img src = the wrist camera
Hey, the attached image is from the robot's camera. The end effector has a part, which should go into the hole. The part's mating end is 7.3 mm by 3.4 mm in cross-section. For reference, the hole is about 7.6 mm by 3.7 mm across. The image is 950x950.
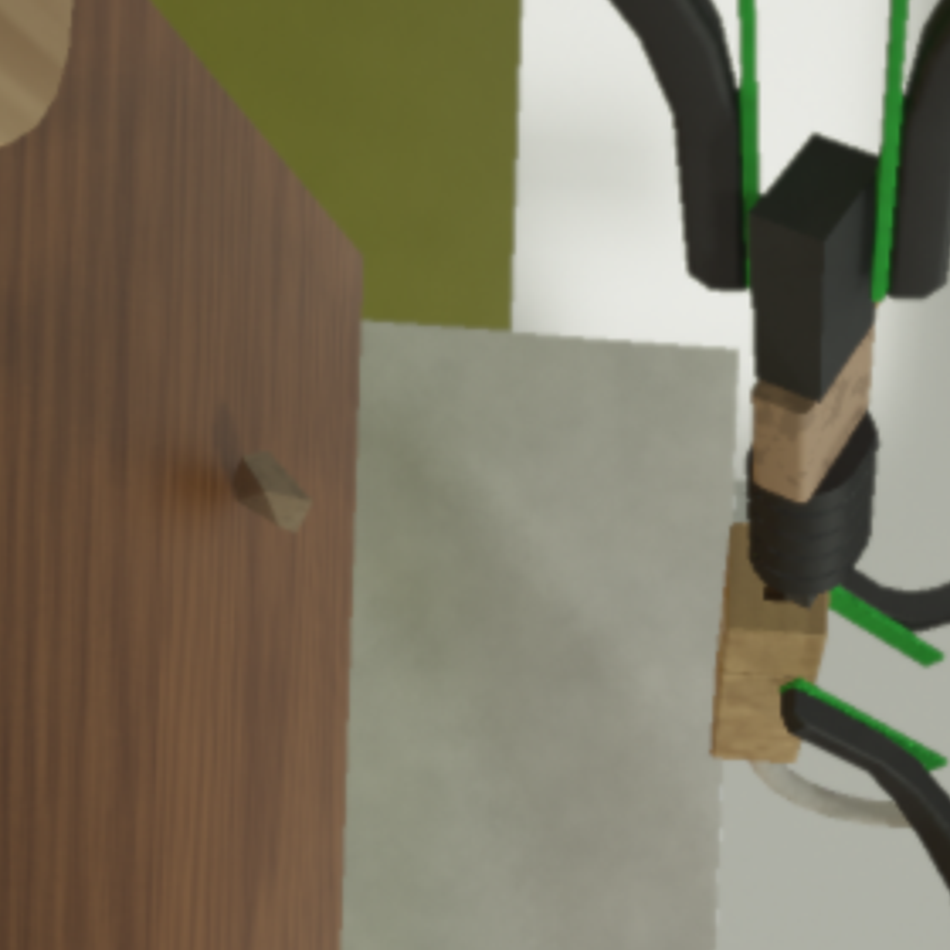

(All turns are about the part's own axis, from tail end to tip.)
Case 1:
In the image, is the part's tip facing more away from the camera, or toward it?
away
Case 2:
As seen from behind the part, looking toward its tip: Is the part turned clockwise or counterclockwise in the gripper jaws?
clockwise
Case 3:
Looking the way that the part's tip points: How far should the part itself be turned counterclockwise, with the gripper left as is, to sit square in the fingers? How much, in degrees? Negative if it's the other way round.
26
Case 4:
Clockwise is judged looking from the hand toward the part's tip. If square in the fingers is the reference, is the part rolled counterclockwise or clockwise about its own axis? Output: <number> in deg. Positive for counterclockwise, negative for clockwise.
-26
